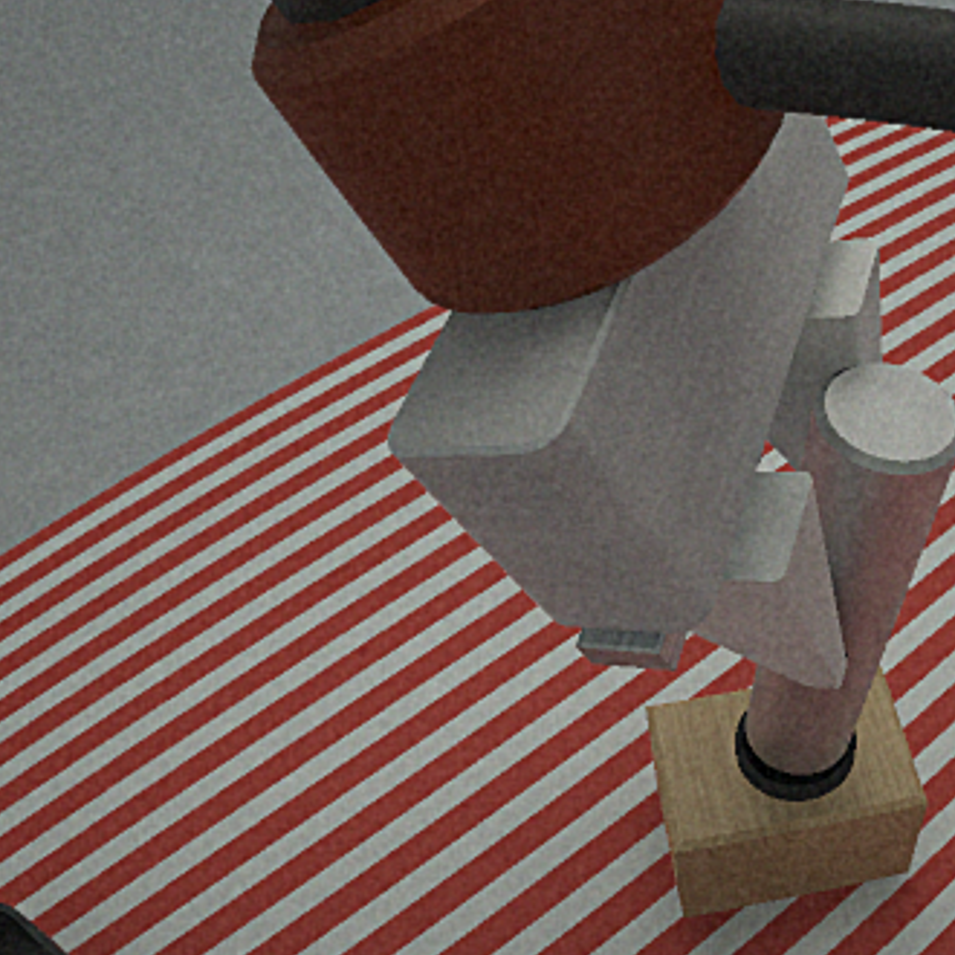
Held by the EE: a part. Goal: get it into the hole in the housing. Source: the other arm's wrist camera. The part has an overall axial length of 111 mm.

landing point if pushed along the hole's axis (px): (796,736)
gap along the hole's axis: 2.9 mm
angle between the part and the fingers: 28°
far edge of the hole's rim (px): (798,694)
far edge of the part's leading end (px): (799,690)
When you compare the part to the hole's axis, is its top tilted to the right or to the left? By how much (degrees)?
right, 6°
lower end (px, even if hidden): (797,730)
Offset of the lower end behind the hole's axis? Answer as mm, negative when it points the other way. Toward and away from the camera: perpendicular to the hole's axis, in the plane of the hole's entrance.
0.9
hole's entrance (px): (795,739)
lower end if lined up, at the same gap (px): (796,733)
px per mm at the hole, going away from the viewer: 3.5
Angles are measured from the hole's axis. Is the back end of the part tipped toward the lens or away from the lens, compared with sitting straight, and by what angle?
Toward the lens, 2°
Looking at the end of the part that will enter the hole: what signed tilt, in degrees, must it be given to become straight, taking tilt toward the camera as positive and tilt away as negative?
2°
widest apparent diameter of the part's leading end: 93 px
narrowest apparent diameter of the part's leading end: 80 px
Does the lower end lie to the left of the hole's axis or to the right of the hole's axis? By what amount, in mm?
right, 0.2 mm
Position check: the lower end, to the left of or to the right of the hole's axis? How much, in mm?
right, 0.2 mm
